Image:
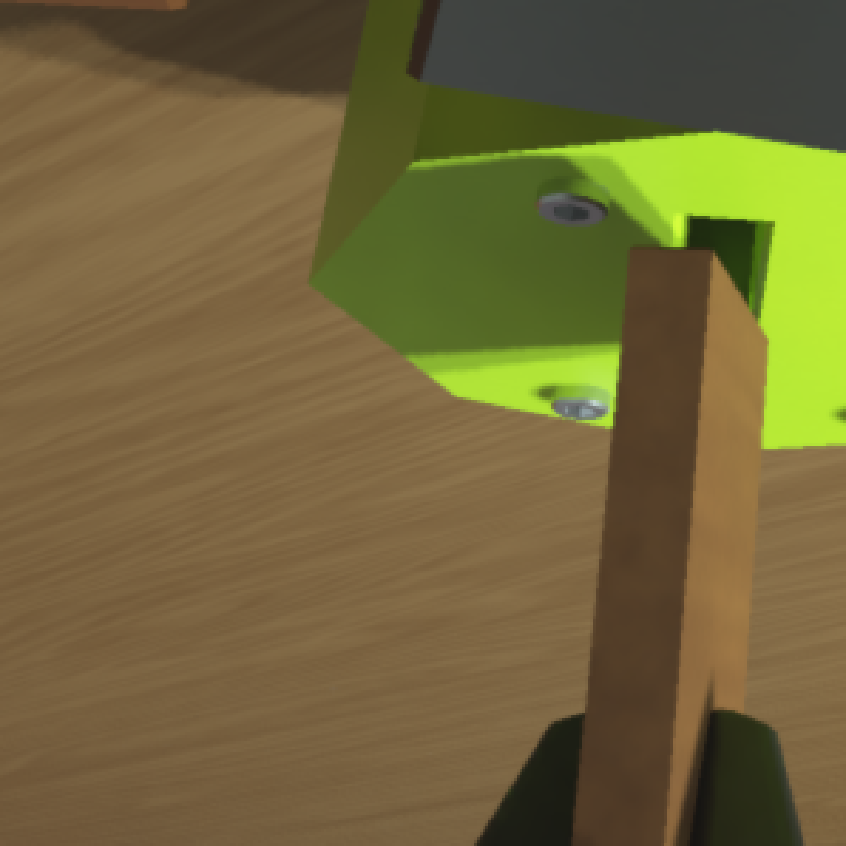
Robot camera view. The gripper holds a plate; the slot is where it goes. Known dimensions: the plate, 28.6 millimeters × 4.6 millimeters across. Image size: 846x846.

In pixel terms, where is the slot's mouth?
(714, 310)
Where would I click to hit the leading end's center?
(706, 295)
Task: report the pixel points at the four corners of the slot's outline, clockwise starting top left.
(682, 217), (765, 224), (741, 388), (671, 383)
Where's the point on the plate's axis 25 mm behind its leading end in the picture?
(670, 743)
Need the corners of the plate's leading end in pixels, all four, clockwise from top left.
(630, 244), (713, 246), (769, 337), (701, 335)
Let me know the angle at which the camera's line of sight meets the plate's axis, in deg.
80°
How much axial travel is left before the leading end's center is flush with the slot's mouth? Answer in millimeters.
2.9 mm
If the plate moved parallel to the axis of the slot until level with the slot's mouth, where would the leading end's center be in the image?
(711, 250)
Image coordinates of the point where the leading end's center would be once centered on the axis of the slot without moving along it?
(710, 353)
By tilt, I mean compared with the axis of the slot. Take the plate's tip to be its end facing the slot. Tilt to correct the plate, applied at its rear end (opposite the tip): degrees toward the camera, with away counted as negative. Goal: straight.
11°
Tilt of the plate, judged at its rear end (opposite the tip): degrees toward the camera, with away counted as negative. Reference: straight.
-11°
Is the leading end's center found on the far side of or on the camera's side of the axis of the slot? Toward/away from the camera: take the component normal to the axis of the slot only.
Camera's side
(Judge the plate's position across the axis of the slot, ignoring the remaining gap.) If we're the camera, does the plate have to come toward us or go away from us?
away from us
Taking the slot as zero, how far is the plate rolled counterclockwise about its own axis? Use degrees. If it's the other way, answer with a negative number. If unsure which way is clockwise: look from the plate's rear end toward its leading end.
9
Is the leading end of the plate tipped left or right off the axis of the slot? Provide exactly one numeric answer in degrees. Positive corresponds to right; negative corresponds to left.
-1
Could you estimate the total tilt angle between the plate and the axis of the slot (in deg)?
11°
